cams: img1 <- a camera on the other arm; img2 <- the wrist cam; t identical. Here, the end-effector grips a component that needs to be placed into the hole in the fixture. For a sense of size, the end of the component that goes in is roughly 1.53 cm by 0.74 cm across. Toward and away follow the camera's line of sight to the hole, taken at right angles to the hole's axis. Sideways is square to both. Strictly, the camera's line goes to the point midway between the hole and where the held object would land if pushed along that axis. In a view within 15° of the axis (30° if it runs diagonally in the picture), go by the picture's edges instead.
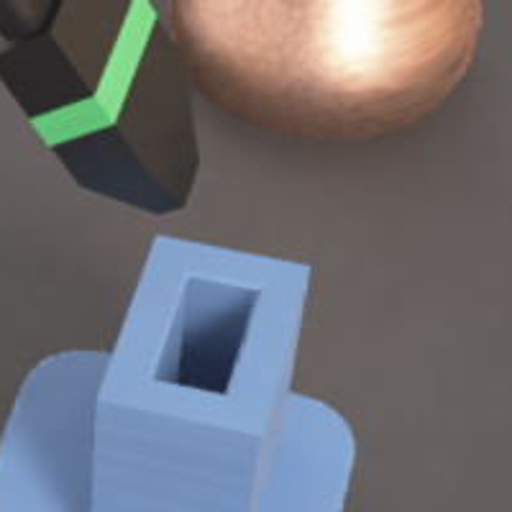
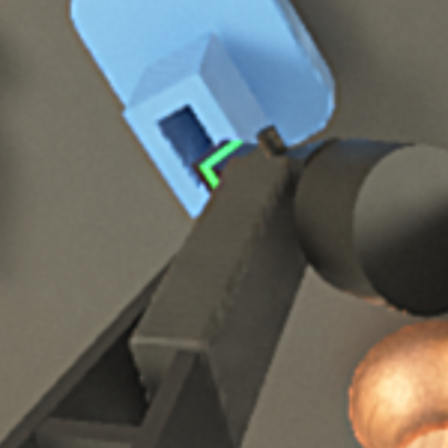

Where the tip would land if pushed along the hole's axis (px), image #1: (168, 307)
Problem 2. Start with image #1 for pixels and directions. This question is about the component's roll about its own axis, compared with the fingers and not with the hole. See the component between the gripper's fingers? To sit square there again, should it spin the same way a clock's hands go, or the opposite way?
It should spin the same way as a clock's hands, by 32°.
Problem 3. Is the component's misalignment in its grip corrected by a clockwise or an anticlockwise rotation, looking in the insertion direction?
Clockwise
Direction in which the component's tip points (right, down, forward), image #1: [0.55, 0.58, 0.60]
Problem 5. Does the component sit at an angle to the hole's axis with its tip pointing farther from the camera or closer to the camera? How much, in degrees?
4 degrees closer
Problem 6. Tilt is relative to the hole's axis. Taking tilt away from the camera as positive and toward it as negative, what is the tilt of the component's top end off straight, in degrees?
+4°
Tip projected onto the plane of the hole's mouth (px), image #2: (220, 145)
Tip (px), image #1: (179, 188)
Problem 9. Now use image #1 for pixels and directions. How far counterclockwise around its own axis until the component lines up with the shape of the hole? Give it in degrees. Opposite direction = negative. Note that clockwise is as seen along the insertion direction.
1
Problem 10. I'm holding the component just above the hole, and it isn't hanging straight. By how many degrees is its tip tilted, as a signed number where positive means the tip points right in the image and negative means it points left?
34°
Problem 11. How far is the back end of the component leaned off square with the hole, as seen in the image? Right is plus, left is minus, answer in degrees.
-34°
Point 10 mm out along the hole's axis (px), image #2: (187, 169)
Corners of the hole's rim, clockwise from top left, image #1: (188, 273), (258, 287), (225, 392), (152, 376)
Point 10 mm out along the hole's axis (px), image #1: (214, 261)
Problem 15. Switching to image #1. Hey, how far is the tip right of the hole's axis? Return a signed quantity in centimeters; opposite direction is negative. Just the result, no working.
-0.42
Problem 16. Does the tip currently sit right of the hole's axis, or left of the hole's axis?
Left
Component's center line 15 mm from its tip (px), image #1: (98, 73)
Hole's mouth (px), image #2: (194, 146)
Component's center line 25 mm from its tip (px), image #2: (268, 196)
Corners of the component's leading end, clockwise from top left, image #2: (195, 173), (208, 163), (227, 192), (214, 202)
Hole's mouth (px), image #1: (206, 331)
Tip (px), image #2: (211, 183)
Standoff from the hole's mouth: 1.64 cm
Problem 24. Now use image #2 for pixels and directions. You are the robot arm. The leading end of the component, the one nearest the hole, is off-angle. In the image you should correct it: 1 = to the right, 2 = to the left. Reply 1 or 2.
1
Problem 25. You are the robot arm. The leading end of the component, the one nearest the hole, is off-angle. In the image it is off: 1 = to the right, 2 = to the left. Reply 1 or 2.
2
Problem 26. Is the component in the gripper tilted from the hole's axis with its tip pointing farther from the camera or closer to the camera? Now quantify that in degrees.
28 degrees farther
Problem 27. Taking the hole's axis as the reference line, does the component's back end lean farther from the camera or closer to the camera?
Closer
